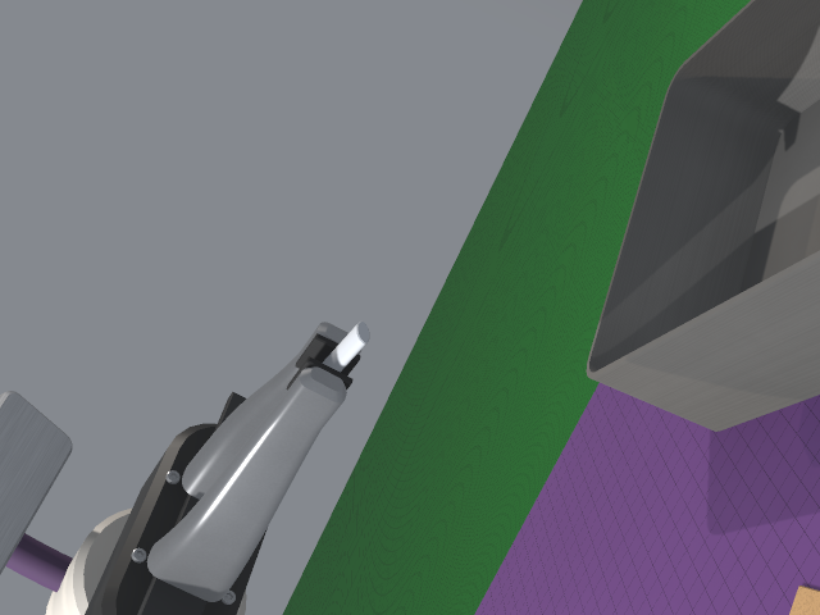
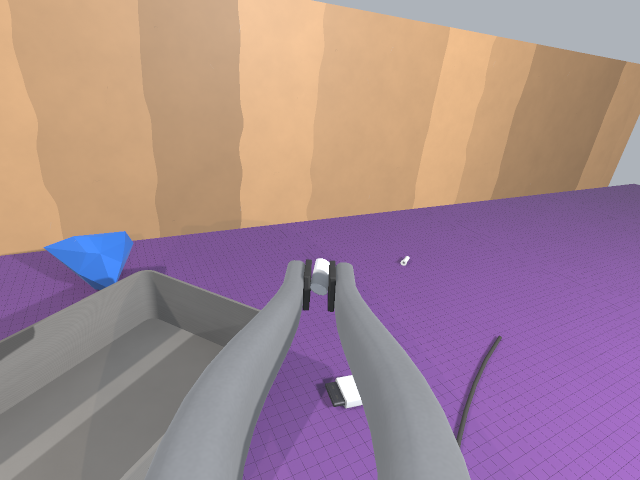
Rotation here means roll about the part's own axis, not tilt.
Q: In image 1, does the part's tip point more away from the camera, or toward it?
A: Toward

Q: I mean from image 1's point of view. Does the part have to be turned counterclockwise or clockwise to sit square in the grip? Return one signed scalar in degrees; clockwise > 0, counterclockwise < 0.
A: 24

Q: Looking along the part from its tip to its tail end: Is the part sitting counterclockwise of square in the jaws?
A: Yes

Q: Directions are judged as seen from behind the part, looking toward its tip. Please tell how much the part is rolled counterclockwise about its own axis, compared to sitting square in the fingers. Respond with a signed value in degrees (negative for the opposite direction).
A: -24

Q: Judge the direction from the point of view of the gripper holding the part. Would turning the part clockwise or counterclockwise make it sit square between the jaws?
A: Counterclockwise
